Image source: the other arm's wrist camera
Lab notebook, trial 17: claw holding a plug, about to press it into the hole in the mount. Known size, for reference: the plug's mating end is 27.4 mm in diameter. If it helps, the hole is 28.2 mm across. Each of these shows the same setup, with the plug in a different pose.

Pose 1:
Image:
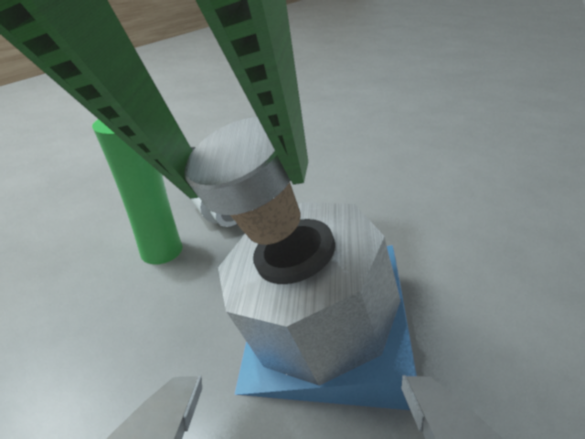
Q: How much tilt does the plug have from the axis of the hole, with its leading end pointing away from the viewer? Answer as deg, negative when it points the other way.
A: 9
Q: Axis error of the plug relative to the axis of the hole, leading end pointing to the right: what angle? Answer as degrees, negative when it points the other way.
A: 3
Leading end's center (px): [272, 221]
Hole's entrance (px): [291, 245]
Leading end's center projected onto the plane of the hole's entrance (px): [289, 256]
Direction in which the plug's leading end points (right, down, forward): [0.33, 0.66, 0.68]

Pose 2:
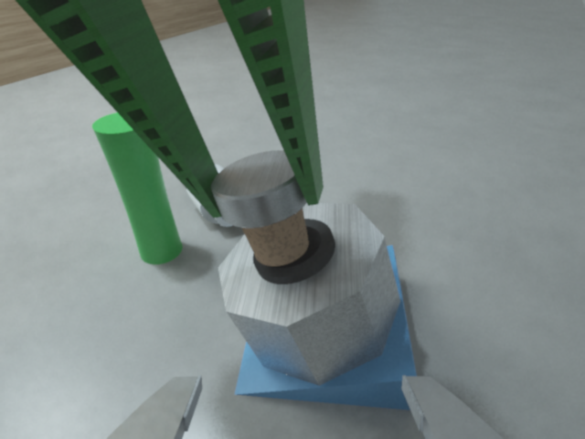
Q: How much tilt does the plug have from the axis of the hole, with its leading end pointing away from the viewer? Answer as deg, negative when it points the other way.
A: -1
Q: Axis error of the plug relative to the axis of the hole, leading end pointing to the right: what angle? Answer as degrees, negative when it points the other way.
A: -6
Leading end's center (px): [281, 247]
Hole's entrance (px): [291, 245]
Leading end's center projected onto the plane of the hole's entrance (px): [285, 254]
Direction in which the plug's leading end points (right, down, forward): [0.23, 0.81, 0.54]

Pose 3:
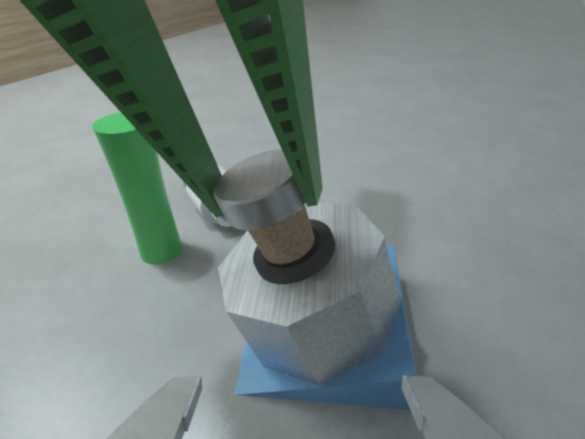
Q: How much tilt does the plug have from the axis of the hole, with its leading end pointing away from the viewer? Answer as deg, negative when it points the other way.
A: 0
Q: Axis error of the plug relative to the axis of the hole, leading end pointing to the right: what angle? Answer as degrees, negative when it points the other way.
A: 0
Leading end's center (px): [288, 244]
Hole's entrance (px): [291, 245]
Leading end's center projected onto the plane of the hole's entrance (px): [290, 248]
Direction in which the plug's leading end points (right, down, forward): [0.32, 0.77, 0.56]

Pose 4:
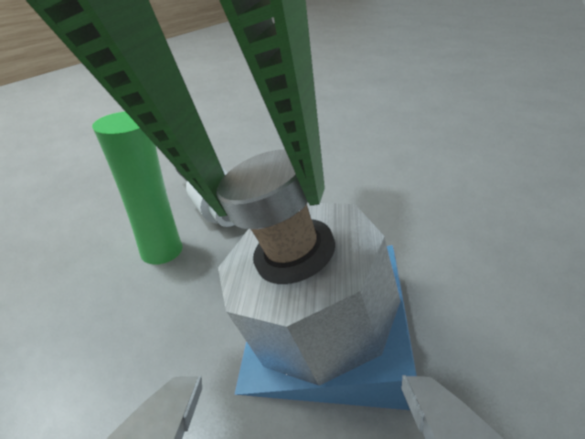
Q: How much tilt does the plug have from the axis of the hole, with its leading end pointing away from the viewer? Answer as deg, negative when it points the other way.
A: 0
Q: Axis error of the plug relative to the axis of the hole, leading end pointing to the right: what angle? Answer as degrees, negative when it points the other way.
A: 0
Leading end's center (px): [290, 243]
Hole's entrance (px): [291, 245]
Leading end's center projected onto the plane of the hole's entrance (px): [291, 245]
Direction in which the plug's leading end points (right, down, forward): [0.32, 0.77, 0.56]

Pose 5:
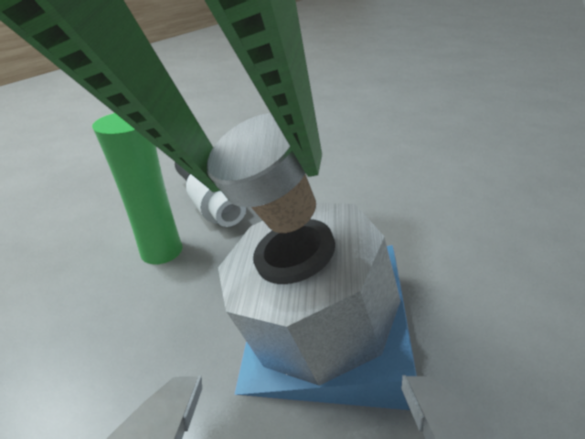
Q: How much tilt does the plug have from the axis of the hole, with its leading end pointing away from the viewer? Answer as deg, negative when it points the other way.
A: 10
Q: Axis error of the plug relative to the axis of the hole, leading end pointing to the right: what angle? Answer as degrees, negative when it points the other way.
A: 6
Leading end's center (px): [290, 210]
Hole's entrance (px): [291, 245]
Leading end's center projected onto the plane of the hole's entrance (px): [302, 238]
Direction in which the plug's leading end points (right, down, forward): [0.38, 0.61, 0.69]

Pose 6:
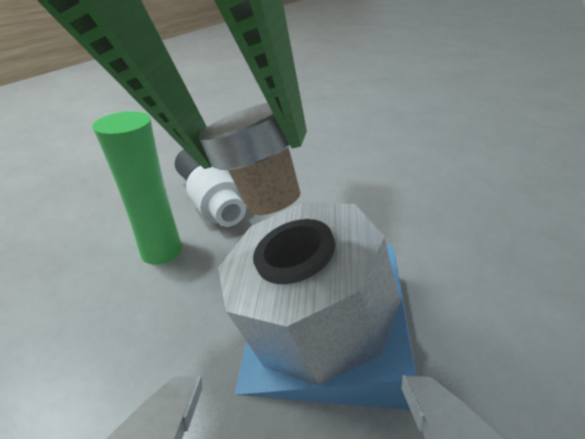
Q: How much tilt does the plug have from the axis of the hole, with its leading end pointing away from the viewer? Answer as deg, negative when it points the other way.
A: -7
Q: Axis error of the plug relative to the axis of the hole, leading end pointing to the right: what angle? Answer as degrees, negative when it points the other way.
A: -3
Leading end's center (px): [274, 200]
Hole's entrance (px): [291, 245]
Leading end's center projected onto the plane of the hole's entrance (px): [290, 235]
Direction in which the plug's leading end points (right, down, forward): [0.31, 0.84, 0.45]
